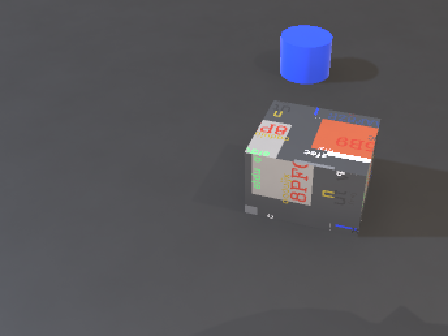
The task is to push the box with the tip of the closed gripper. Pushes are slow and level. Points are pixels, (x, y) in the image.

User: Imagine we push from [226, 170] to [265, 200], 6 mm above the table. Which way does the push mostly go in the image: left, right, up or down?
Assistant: right

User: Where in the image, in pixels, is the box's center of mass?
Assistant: [313, 165]

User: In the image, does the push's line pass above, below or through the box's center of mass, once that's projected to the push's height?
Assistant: Below it

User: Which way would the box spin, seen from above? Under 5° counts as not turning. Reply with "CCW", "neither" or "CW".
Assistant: CCW
